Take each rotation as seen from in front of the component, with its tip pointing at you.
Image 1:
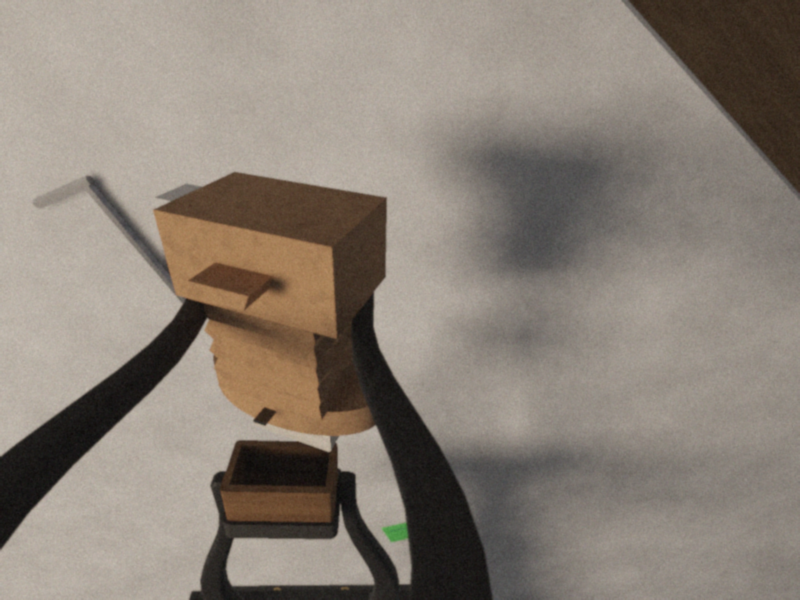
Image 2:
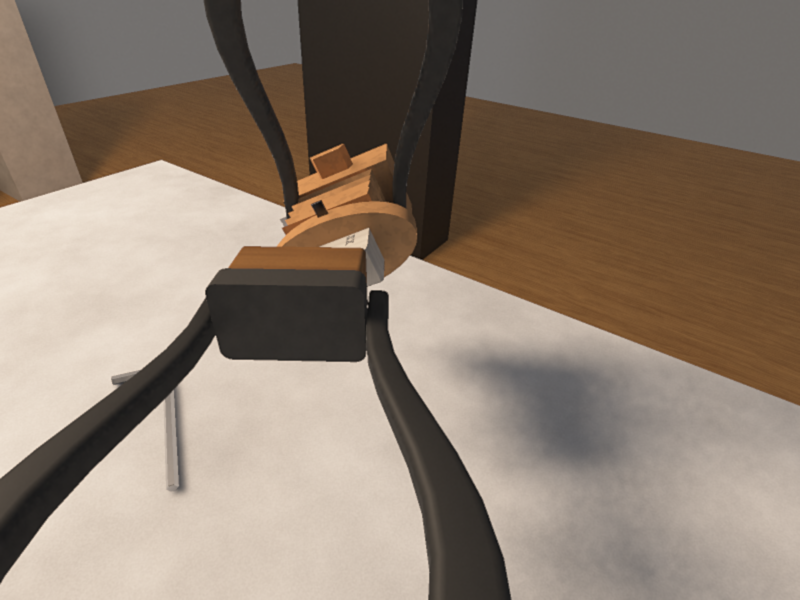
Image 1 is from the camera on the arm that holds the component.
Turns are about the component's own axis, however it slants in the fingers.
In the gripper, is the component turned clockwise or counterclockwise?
Counterclockwise
